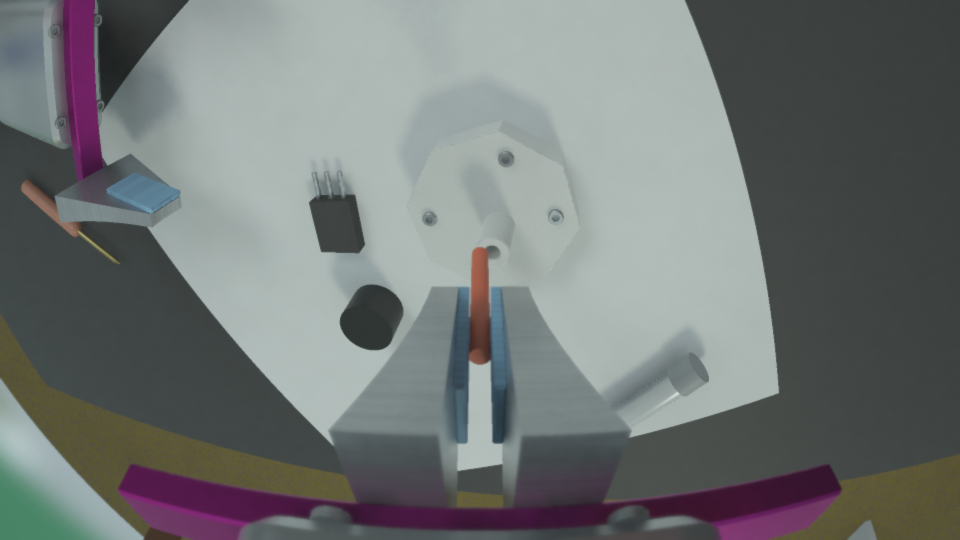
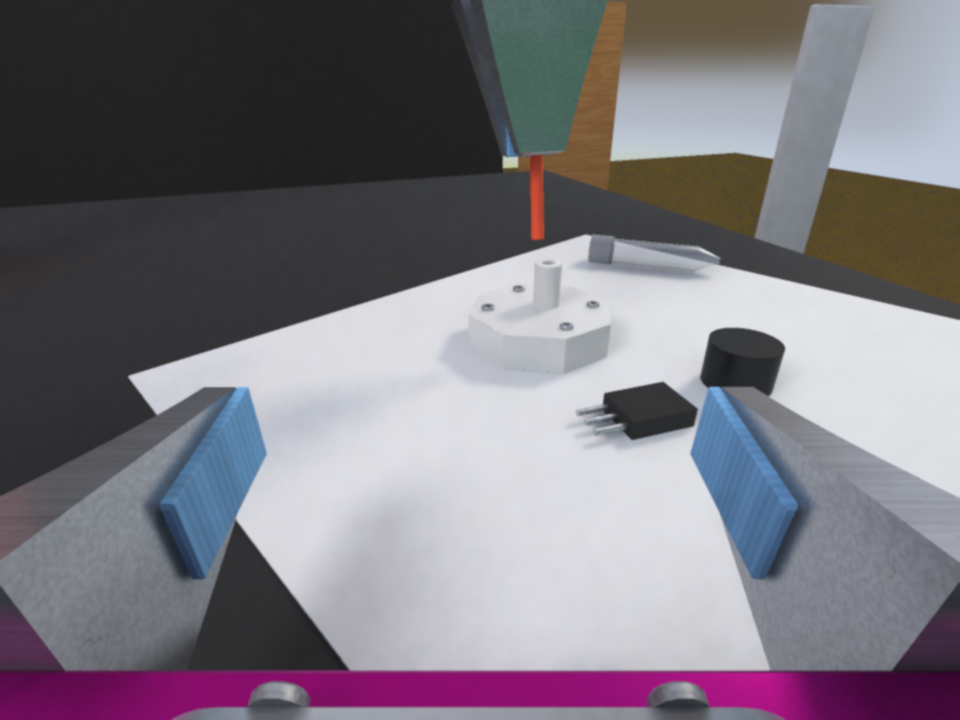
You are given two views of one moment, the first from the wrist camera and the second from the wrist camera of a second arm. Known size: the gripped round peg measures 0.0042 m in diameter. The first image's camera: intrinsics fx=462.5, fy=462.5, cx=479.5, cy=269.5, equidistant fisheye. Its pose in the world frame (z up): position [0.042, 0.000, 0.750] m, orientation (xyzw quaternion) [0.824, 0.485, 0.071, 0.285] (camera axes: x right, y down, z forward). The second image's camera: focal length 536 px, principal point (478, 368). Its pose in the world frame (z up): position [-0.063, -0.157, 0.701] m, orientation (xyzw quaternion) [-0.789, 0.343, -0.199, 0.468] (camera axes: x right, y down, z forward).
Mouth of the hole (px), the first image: (492, 253)
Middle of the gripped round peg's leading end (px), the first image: (480, 253)
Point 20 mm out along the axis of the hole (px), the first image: (480, 295)
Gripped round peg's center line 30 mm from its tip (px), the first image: (480, 329)
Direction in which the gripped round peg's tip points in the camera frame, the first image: [0.00, -0.54, 0.84]
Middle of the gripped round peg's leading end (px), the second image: (537, 238)
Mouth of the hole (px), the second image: (548, 262)
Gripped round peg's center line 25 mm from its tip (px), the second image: (536, 161)
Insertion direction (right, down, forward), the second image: [0.01, 0.88, 0.48]
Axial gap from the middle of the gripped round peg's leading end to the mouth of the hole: 9.6 mm
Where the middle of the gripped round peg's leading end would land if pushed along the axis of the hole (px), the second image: (536, 265)
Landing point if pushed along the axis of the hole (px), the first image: (485, 236)

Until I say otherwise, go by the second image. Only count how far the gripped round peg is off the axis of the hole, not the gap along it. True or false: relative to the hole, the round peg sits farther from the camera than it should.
False

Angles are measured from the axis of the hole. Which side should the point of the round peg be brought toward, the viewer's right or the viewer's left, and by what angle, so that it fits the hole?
The viewer's left, 4°

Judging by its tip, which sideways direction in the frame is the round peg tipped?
Right

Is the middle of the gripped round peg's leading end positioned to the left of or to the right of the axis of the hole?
Left

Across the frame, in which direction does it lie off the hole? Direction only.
left

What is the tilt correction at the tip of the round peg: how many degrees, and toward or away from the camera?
8° away from the camera
